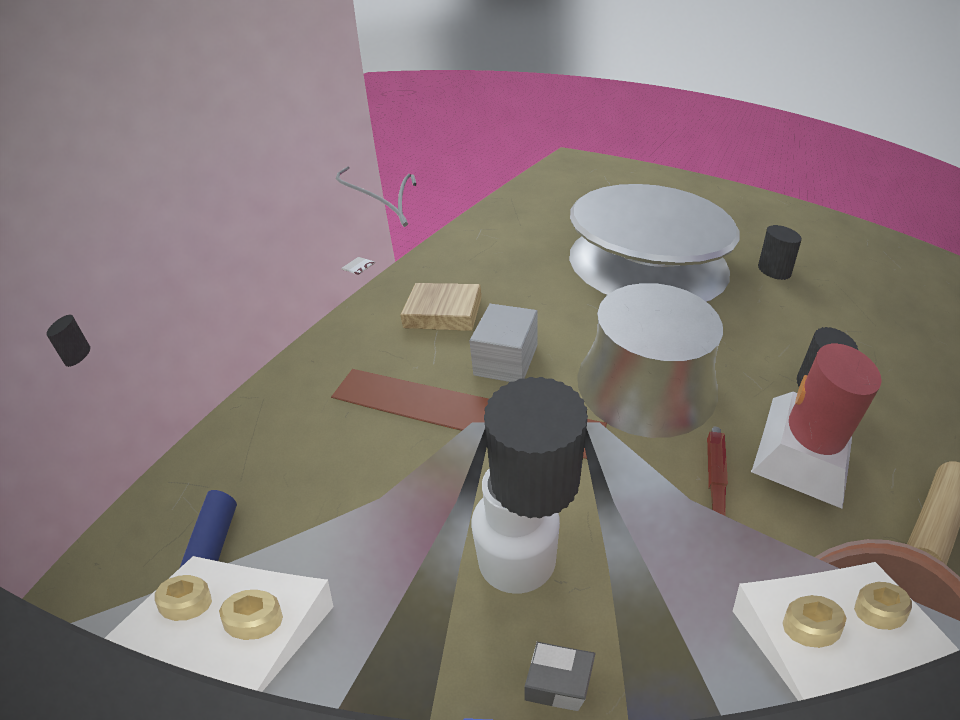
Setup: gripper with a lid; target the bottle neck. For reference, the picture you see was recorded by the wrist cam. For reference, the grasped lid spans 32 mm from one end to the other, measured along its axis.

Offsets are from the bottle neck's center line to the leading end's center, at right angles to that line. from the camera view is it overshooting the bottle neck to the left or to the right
to the right

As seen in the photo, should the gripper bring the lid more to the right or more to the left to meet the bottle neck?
It should bring it more to the left.

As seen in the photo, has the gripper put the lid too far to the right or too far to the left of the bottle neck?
It has put it too far to the right.
